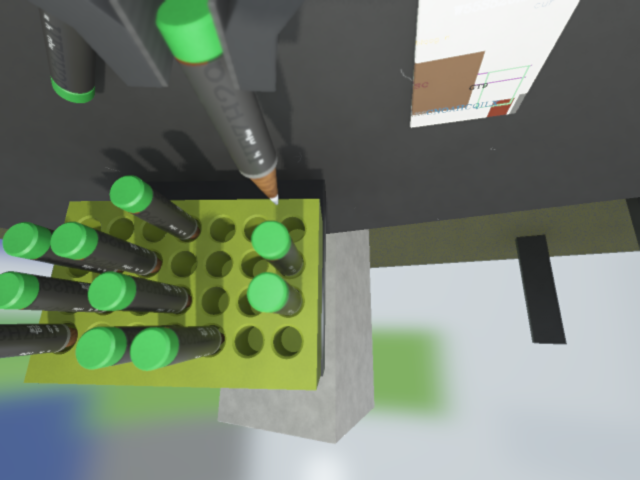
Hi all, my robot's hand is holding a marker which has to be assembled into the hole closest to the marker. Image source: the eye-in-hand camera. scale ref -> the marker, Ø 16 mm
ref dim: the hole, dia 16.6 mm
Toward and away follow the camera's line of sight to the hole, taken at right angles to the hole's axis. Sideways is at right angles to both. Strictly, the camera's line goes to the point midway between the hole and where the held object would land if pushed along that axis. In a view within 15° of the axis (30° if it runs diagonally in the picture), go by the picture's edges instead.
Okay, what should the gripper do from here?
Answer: Swing the marker's tail end 9° towards the camera, pivoting on its leading end. Move the marker 1 mm right. Then slide it straight in.
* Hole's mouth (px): (291, 228)
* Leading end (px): (276, 203)
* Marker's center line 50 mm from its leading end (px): (241, 125)
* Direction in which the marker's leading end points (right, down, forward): [0.11, 0.41, 0.91]
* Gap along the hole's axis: 42 mm
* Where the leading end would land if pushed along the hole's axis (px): (289, 228)
